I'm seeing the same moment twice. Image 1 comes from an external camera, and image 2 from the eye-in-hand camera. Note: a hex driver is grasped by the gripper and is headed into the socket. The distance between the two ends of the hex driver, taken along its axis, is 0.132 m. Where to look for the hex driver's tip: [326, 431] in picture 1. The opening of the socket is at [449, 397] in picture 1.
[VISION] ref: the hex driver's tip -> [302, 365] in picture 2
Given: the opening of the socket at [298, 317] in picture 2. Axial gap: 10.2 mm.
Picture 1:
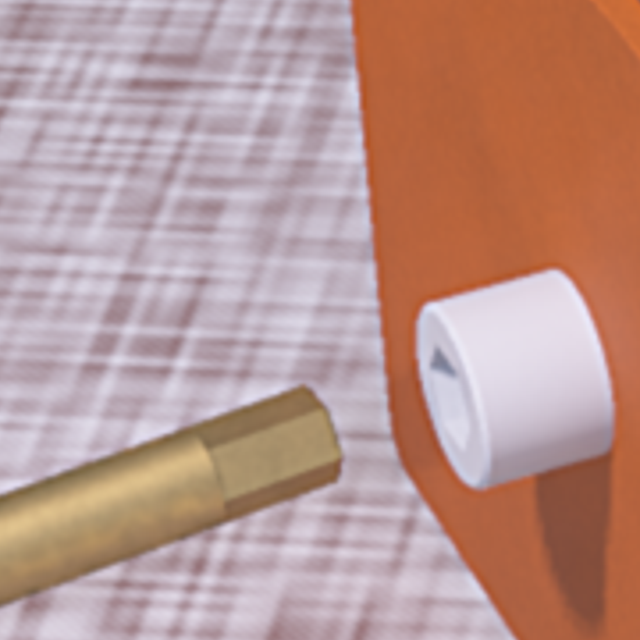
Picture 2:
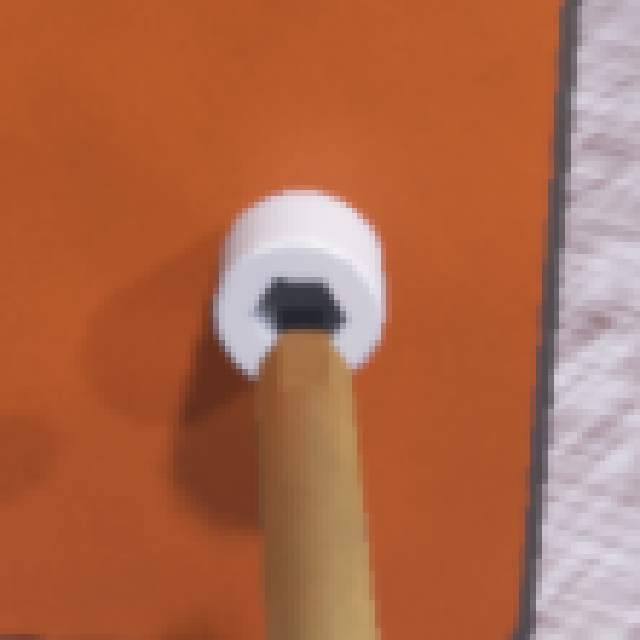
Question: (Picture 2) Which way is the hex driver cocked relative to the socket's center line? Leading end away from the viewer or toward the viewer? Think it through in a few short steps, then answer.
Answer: Leading end at [302, 365]
30 mm back along its center line: [316, 570]
If it were straight, that would be at [294, 552]
The difference has a component of 17.7 px away from the viewer
At about 11.55 px/mm, that's 17.7 / 11.55 = 1.5 mm
Its rear end leans asin(1.5 / 30) = 3° that way, so its leading end points toward the viewer
Final answer: Toward
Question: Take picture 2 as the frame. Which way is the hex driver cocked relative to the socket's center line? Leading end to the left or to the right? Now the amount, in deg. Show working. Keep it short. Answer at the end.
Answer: Leading end at [302, 365]
30 mm back along its center line: [316, 570]
If it were straight, that would be at [294, 552]
The difference has a component of 23.2 px to the right
At about 13.62 px/mm, that's 23.2 / 13.62 = 1.7 mm
Its rear end leans asin(1.7 / 30) = 3° that way, so its leading end points to the left
Final answer: 3° left
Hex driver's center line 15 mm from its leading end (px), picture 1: [142, 498]
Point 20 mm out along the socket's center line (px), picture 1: [202, 467]
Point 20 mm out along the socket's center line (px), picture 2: [292, 426]
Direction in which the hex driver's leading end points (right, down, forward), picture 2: [-0.07, -0.46, 0.88]
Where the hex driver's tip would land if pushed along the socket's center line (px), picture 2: [305, 311]
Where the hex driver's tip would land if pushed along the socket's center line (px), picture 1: [452, 395]
